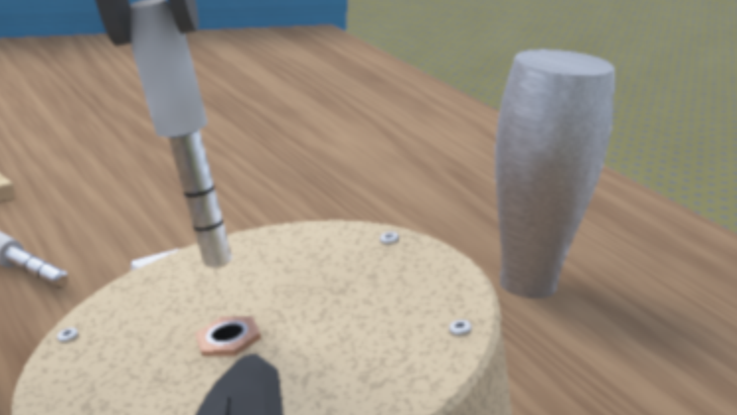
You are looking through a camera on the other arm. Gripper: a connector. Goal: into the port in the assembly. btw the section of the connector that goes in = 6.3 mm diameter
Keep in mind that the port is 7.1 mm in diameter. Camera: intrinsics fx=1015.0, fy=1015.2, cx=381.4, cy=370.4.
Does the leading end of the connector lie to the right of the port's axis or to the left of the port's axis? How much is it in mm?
right, 2.4 mm

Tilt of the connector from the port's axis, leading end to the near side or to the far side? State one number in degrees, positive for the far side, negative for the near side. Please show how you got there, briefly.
Leading end at (218, 263)
50 mm back along its center line: (153, 24)
If it were straight, that would be at (150, 28)
The difference has a component of 4.3 px to the far side
At about 1.39 px/mm, that's 4.3 / 1.39 = 3.1 mm
Its back end leans asin(3.1 / 50) = 4° that way, so its leading end points to the near side
=> -4

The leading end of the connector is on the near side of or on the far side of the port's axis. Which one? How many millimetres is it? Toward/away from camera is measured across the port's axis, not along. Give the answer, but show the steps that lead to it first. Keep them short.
Leading end at (218, 263), port at (227, 332)
Gap along the axis ≈ 10.3 mm
Pushed straight in, it lands at (230, 305)
Its miss has a component of 25.7 px to the far side
Scale that way ≈ 2.34 px/mm
Offset = 25.7 / 2.34 = 11.0 mm
=> far side, 11.0 mm
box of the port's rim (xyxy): [210, 323, 243, 342]
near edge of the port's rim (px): (229, 341)
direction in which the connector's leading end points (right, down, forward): [0.16, 0.84, 0.51]
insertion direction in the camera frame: [0.16, 0.81, 0.57]
